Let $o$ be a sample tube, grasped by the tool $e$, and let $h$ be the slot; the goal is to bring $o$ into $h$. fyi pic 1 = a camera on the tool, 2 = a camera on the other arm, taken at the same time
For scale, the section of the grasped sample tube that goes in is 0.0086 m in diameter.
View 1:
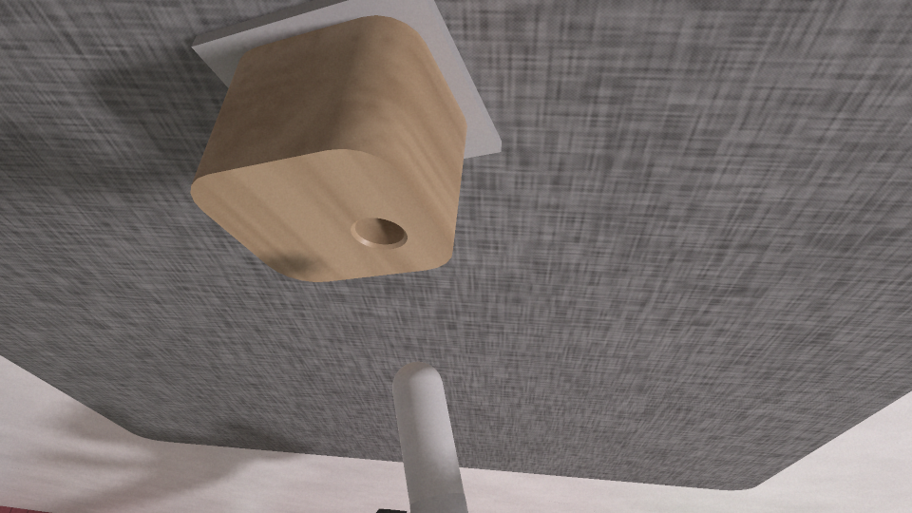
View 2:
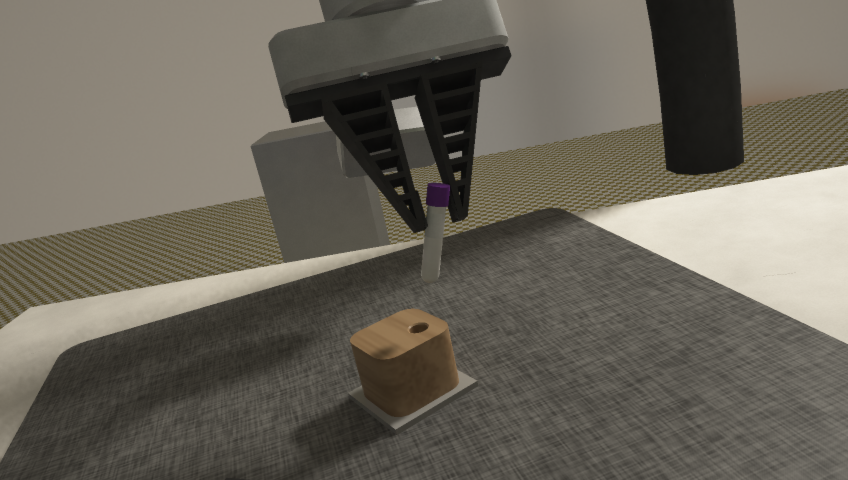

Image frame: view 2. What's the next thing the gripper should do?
Swing the sample tube's tail end 16.6° to the left and 2.8° toward the viewer, pivoting on its leading end. Shift the sample tube 10 mm to the left and 3 mm away from the viewer. Then guide it straight in.
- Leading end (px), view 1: (413, 364)
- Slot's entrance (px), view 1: (379, 234)
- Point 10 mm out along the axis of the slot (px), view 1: (370, 280)
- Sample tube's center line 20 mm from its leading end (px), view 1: (434, 481)
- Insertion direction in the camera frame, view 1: [0.10, -0.85, 0.51]
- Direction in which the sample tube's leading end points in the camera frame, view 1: [-0.20, -0.84, 0.51]
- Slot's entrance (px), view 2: (418, 327)
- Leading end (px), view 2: (429, 282)
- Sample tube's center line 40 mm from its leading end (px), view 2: (437, 199)
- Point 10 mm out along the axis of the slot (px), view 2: (414, 309)
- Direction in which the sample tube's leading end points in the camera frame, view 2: [-0.09, 0.96, 0.27]
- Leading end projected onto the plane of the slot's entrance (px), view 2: (438, 325)
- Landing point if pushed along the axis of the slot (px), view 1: (429, 249)
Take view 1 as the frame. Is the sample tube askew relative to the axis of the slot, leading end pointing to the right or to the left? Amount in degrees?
Left, 16.5°
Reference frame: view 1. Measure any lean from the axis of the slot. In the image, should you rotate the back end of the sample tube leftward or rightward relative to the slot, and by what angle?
Leftward, 16.5°
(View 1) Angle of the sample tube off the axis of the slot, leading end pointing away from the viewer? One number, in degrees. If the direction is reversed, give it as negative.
2.8
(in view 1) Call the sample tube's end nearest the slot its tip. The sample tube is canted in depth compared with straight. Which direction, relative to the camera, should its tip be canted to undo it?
Toward the camera
